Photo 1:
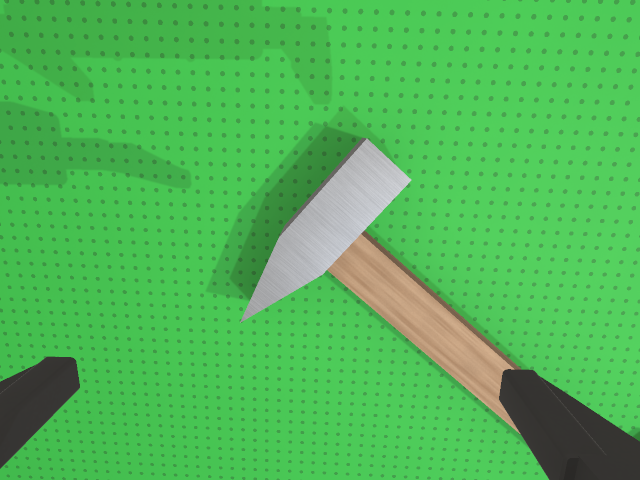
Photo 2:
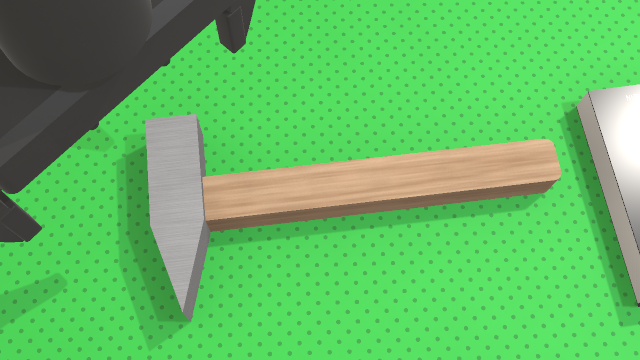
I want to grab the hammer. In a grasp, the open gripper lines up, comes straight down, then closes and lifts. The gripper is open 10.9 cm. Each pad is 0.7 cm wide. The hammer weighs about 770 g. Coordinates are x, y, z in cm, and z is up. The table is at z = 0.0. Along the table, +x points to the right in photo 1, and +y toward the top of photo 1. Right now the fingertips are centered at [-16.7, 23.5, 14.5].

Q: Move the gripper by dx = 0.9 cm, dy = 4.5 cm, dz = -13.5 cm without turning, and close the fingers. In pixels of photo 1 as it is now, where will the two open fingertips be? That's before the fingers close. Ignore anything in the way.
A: [228, 161] and [427, 165]

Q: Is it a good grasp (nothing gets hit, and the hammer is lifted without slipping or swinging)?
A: No
